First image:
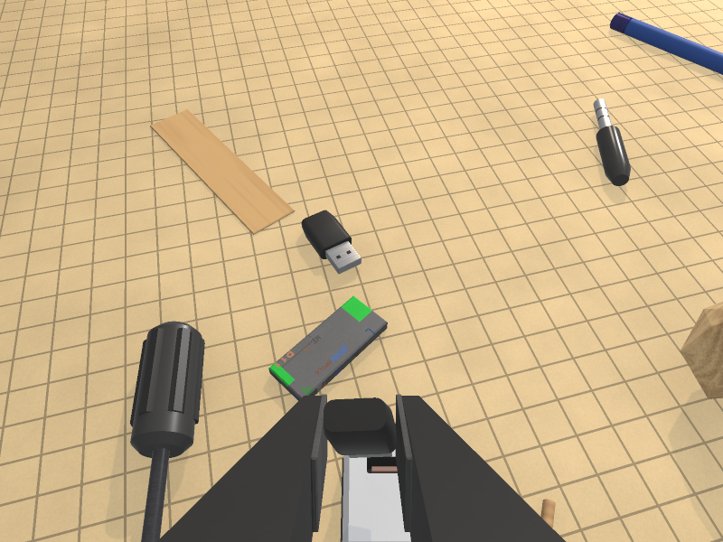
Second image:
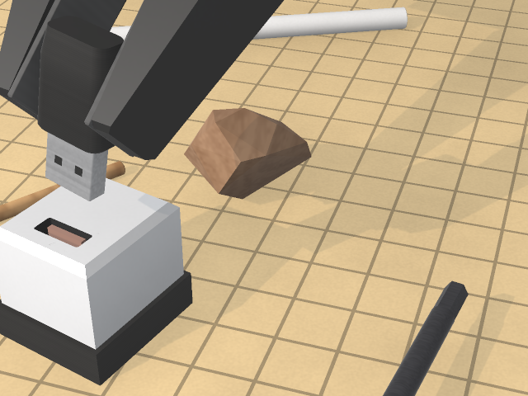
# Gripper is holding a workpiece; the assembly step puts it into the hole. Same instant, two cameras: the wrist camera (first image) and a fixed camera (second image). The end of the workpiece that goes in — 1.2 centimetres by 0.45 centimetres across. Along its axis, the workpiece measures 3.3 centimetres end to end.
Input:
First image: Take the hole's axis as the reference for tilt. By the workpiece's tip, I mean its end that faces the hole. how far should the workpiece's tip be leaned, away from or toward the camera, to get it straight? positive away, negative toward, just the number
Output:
-7°
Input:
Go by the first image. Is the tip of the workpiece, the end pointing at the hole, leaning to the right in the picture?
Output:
Yes
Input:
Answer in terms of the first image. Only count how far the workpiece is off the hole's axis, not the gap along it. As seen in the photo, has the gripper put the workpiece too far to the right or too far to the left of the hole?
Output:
It has put it too far to the left.
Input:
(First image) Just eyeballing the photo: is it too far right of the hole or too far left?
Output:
It's too far left.
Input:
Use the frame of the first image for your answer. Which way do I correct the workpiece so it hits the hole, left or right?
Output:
right
